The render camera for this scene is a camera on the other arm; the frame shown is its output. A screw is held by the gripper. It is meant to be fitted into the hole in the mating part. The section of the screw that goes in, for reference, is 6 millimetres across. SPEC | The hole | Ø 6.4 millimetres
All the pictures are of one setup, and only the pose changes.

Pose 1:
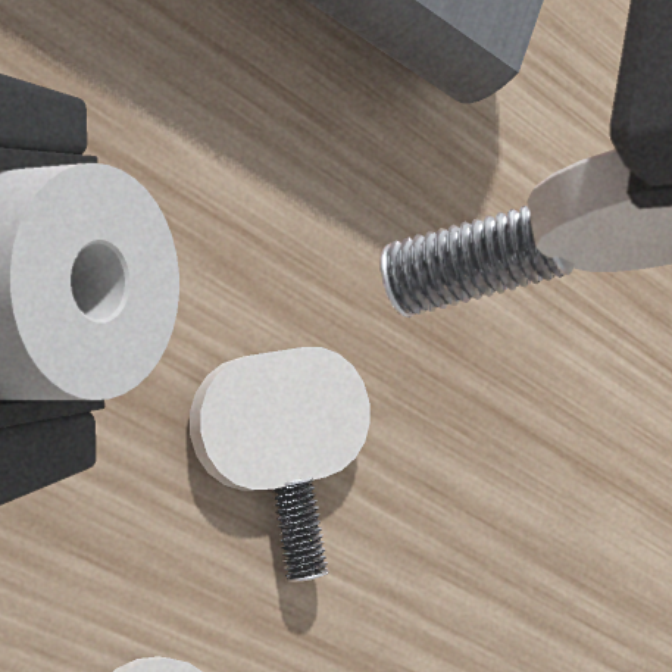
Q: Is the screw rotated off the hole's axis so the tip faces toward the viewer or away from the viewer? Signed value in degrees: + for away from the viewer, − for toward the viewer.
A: -10
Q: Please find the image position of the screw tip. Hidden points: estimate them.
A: [396, 281]

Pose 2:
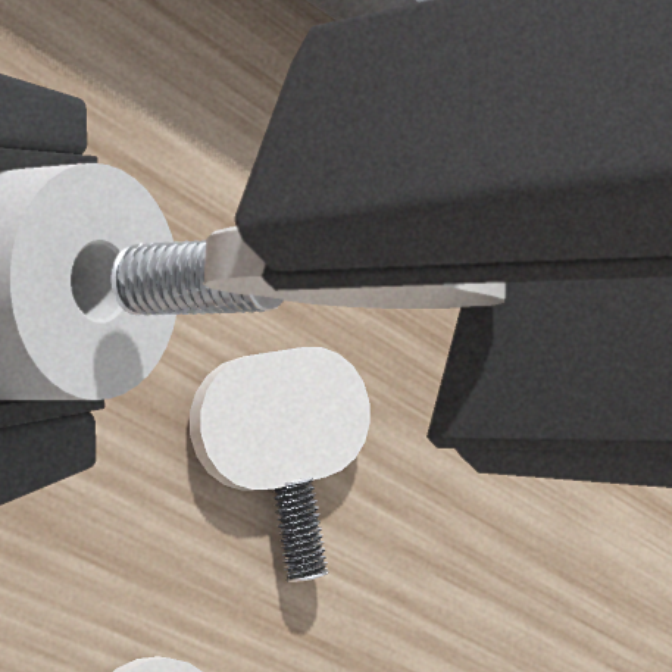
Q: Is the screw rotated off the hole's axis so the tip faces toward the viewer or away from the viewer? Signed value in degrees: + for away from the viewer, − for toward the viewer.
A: 0
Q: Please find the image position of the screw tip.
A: [134, 279]

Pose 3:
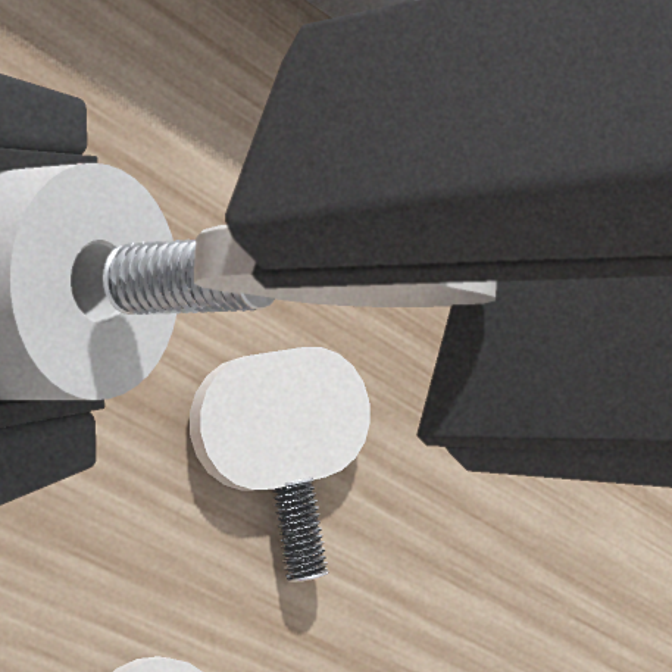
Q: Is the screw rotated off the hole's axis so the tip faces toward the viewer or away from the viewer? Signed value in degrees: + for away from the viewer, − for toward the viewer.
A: 0
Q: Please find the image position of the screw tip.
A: [126, 279]

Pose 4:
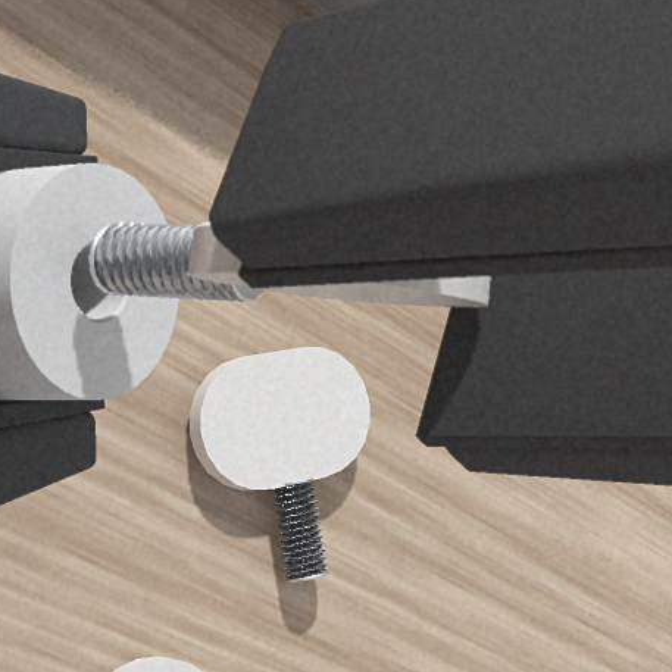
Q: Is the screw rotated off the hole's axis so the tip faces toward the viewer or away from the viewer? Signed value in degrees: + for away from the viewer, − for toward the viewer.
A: -2
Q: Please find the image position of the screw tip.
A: [112, 258]

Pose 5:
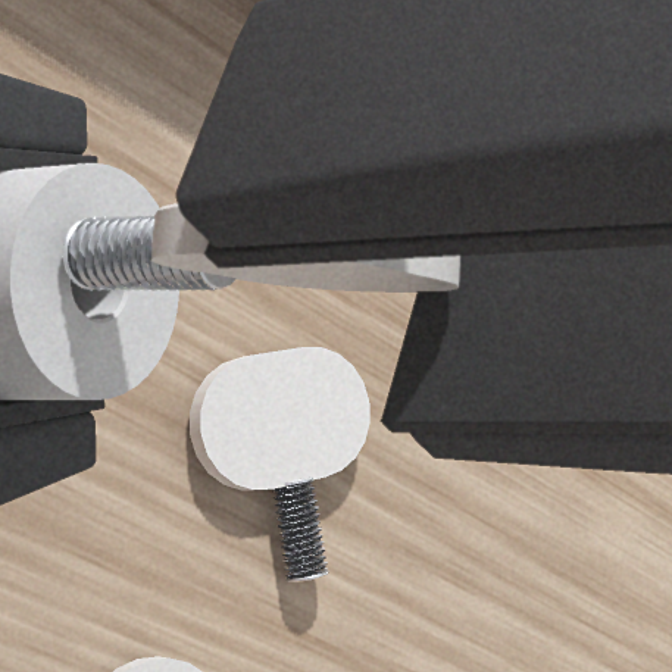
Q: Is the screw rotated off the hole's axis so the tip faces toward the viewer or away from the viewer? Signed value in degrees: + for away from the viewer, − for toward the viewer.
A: 0
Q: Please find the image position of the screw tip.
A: [87, 253]

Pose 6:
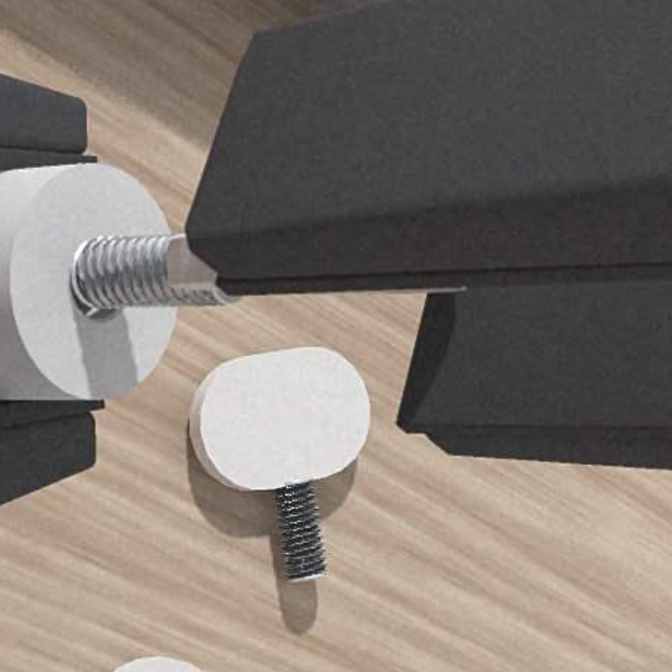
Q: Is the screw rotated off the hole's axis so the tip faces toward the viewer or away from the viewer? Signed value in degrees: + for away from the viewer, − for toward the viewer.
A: -2
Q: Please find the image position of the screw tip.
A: [93, 273]

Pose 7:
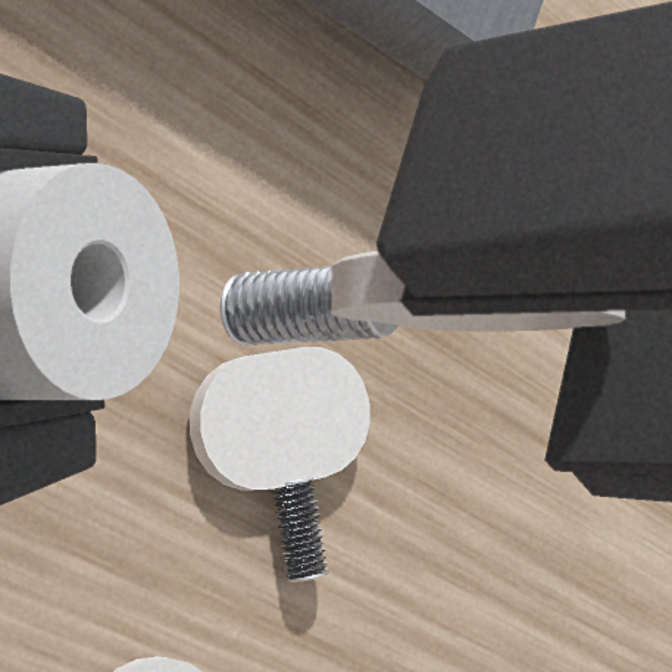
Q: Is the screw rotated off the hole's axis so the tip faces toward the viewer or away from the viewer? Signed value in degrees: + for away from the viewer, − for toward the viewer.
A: -1
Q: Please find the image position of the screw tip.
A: [240, 309]

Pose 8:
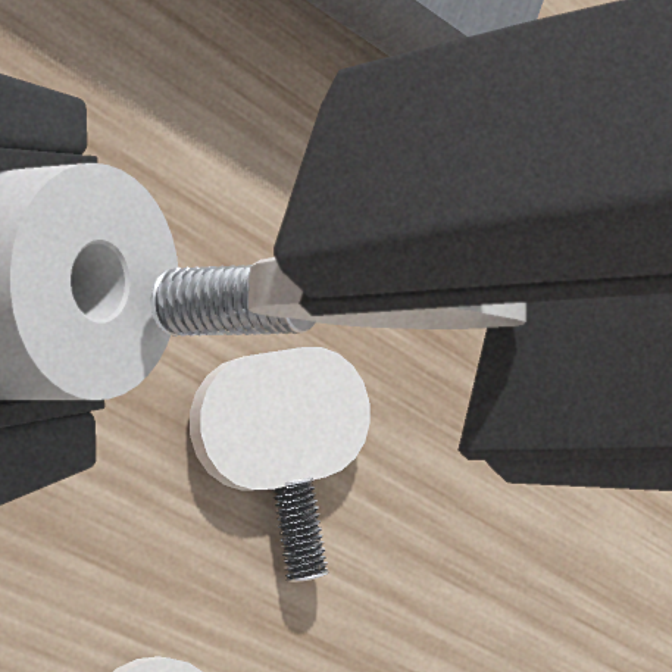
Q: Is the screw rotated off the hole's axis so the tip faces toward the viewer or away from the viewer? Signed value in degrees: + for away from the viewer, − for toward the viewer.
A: -2
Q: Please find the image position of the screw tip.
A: [171, 302]
